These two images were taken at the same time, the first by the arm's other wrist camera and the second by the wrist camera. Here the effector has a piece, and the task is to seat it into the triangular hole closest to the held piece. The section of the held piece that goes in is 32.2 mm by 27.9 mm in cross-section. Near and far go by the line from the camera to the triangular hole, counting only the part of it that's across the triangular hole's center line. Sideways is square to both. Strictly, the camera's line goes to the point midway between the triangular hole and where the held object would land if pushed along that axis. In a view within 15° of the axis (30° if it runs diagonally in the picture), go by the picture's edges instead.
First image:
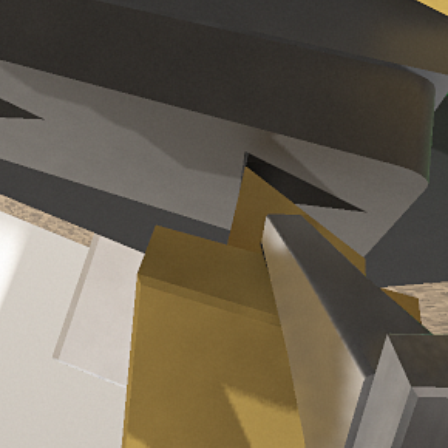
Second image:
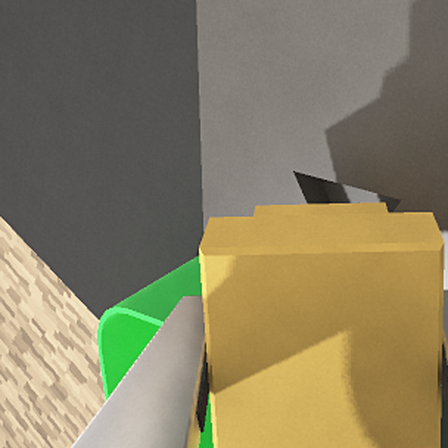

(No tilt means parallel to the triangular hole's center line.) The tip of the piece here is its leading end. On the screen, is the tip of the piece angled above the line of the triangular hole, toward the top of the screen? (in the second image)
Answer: Yes
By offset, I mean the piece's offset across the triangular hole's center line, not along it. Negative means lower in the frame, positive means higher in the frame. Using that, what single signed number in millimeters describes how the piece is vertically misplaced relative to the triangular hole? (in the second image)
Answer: -1 mm
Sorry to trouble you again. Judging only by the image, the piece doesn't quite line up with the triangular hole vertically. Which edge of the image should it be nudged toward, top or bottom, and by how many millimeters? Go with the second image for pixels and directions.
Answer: Top, 1 mm
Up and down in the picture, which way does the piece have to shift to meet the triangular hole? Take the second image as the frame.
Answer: Up
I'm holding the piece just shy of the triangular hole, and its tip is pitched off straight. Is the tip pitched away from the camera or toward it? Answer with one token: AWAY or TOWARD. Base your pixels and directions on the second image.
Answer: AWAY
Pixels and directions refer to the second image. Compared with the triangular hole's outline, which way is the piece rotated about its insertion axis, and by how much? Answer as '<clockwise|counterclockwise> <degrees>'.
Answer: counterclockwise 2
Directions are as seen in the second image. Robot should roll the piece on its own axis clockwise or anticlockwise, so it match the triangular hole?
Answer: clockwise
